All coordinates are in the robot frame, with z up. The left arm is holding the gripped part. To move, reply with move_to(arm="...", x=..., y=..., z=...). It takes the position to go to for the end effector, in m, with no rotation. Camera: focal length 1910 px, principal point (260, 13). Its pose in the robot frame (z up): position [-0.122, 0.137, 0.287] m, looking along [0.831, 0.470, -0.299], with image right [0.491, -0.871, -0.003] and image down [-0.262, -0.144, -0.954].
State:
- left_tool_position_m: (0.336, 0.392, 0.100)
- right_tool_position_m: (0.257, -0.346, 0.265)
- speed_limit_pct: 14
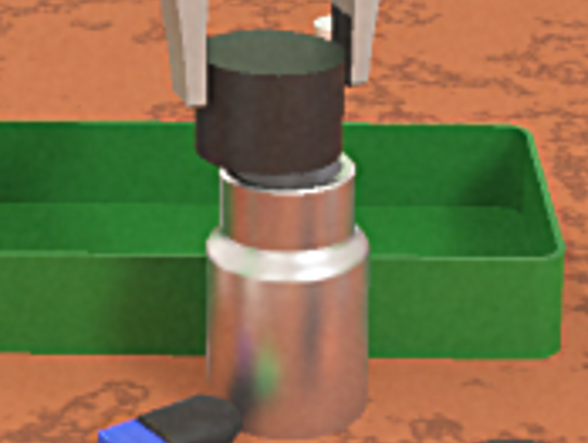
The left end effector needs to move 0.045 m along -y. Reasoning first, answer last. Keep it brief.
Now at (0.336, 0.392, 0.100)
Move by (0.000, -0.045, 0.000)
x: 0.336 + 0.000 = 0.336
y: 0.392 - 0.045 = 0.347
z: 0.100 + 0.000 = 0.100
So: move_to(arm="left", x=0.336, y=0.347, z=0.100)
